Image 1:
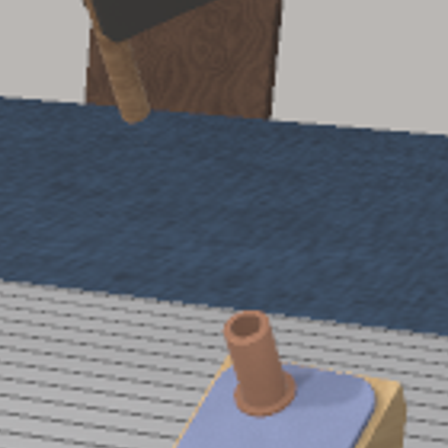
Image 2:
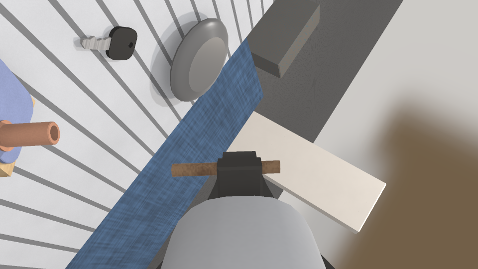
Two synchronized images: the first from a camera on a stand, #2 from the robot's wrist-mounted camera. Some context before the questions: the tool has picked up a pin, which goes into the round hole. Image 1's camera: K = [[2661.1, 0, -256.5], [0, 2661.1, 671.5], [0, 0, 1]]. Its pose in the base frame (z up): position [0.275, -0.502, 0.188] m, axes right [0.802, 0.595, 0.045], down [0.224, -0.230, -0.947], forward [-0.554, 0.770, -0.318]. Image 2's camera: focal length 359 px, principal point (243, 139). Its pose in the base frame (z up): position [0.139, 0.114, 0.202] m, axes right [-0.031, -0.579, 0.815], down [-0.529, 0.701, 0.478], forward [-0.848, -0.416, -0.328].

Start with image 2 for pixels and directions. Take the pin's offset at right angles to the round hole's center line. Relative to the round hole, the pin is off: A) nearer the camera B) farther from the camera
B

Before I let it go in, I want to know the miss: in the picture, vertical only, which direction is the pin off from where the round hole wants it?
Down

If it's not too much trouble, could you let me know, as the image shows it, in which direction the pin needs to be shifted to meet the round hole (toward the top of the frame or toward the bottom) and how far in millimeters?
Toward the top of the frame, 22 mm

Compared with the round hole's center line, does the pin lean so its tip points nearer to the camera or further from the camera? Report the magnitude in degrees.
nearer, 0.6°

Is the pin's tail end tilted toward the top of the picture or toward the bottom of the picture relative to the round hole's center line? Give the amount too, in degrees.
down, 1.4°
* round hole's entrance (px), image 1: (246, 325)
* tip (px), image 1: (135, 113)
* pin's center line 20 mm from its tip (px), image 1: (115, 46)
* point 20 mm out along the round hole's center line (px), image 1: (229, 267)
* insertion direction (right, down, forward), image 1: [0.34, 0.60, 0.72]
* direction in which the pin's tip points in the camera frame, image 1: [0.34, 0.62, 0.71]
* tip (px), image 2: (172, 170)
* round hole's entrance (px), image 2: (54, 133)
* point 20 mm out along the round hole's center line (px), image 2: (94, 130)
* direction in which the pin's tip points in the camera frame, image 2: [-1.00, 0.03, -0.01]
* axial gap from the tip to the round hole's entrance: 55 mm
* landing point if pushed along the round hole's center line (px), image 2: (69, 176)
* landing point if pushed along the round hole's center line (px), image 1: (185, 277)

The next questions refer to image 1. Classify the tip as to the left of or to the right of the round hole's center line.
left

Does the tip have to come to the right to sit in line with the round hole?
yes
